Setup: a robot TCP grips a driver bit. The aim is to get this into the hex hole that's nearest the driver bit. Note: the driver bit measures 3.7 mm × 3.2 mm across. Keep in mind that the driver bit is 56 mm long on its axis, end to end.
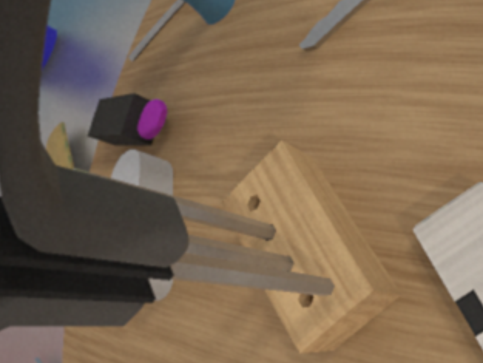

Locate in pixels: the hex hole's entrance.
(305, 298)

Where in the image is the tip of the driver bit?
(327, 287)

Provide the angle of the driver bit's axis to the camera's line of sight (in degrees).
32 degrees

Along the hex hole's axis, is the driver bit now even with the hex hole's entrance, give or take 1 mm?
no

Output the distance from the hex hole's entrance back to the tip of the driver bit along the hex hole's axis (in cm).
0.50 cm

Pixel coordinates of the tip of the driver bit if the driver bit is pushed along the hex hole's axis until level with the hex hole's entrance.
(340, 289)

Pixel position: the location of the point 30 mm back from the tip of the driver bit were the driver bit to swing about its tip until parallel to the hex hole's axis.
(219, 272)

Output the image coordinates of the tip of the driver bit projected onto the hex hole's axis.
(292, 297)

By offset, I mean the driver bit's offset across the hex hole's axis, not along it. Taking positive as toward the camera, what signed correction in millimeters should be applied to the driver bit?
-8.3 mm
